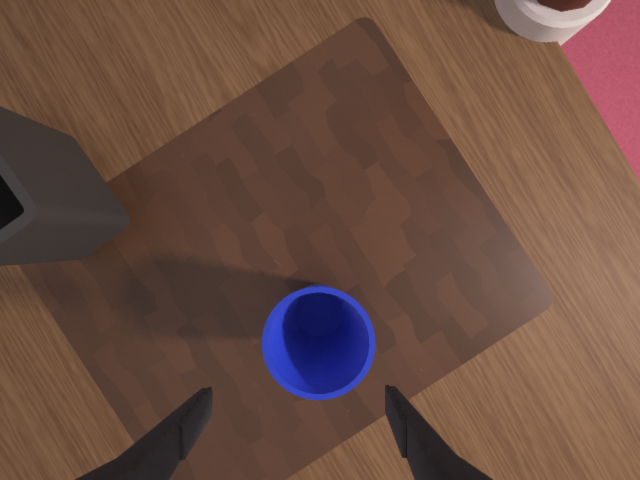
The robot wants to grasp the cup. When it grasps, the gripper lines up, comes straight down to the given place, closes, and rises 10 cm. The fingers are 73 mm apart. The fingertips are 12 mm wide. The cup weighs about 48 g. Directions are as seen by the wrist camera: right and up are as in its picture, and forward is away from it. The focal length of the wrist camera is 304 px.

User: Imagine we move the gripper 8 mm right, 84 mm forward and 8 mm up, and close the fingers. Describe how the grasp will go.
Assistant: It's held firmly, and lifts cleanly.
